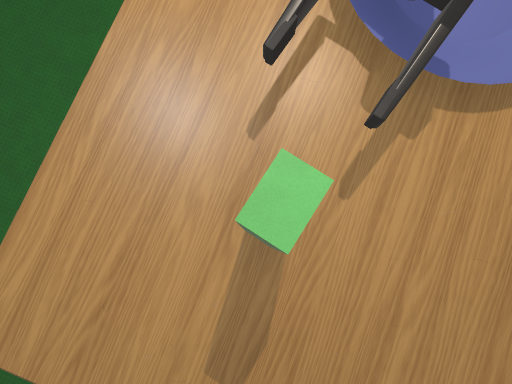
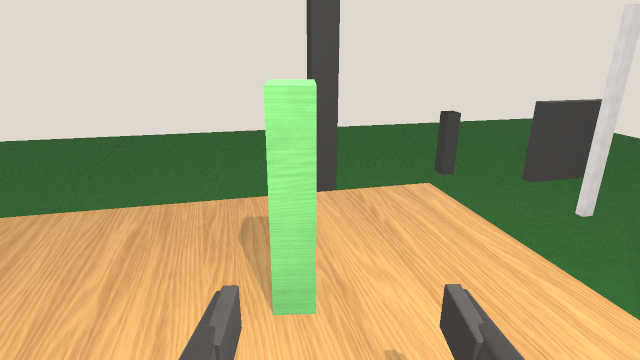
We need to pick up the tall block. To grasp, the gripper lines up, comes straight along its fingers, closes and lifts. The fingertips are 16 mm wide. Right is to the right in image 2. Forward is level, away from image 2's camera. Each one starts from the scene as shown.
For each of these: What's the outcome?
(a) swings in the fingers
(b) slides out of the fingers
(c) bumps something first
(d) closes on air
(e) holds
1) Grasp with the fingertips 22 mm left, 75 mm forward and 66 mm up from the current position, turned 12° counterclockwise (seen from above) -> e
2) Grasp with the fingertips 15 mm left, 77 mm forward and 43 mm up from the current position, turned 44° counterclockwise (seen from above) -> b
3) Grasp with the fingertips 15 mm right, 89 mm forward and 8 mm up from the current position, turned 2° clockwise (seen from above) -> c
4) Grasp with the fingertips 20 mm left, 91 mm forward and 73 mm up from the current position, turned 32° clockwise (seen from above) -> e
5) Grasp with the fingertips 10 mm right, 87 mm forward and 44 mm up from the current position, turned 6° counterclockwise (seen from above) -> c
